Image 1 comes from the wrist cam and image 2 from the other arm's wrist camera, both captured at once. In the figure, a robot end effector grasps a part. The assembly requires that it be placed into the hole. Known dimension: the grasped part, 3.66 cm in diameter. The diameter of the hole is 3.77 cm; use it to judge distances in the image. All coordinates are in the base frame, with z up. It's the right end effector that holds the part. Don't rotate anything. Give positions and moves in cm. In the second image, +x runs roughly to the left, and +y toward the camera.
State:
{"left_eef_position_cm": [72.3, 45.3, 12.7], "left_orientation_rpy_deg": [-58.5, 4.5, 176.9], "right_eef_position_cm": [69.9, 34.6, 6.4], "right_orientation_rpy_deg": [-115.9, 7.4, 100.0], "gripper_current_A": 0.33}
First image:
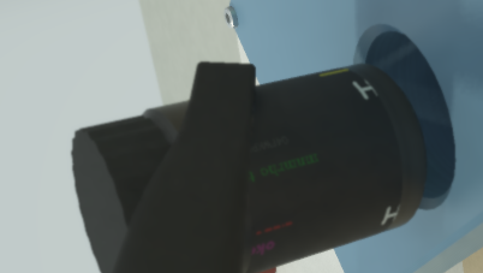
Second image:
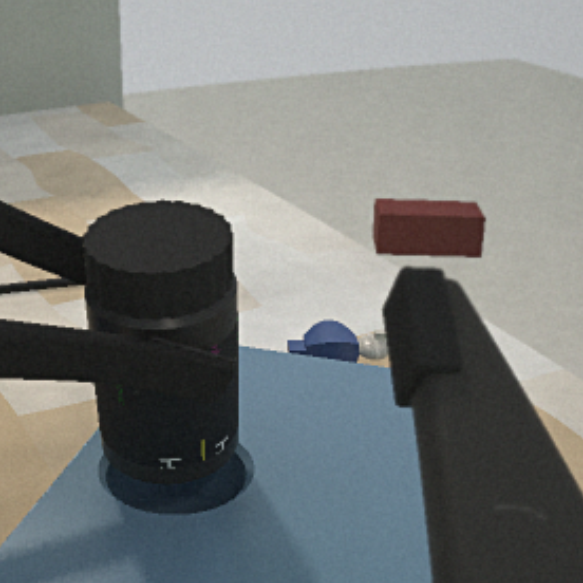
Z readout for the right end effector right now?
6.4 cm
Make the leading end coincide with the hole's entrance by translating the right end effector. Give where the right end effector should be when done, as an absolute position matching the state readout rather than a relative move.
[69.8, 35.1, 5.9]
